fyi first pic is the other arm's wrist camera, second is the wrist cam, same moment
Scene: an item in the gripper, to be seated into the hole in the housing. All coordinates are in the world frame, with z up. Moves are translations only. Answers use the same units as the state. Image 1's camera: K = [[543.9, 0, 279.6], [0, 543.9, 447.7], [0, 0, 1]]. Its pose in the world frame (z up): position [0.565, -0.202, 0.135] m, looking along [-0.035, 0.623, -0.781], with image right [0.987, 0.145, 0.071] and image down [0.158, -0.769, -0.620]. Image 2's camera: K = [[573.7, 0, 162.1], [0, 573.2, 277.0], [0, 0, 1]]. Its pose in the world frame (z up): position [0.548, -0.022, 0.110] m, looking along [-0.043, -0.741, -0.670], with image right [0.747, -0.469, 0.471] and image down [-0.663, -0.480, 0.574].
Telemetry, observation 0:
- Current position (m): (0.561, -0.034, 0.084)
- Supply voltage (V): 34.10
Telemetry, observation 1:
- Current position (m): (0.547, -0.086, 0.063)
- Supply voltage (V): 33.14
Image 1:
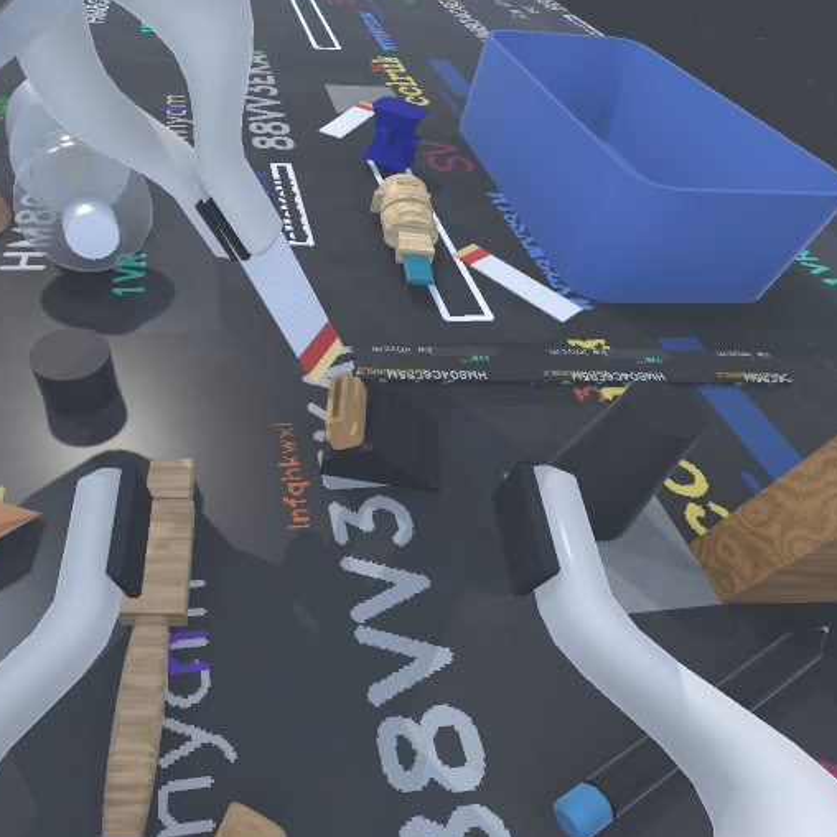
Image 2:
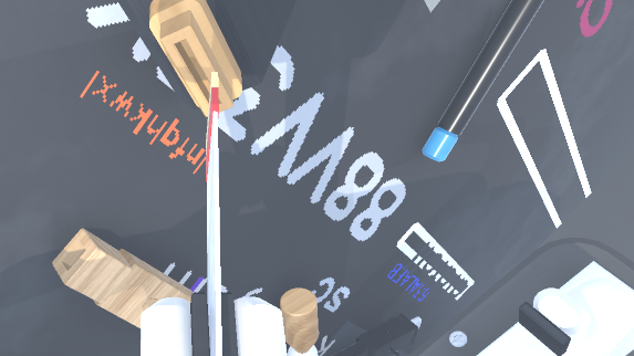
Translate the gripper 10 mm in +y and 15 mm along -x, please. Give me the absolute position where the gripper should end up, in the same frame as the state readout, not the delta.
(0.532, -0.076, 0.063)

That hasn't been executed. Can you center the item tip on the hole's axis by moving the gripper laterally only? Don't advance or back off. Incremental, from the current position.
(-0.002, -0.001, -0.001)
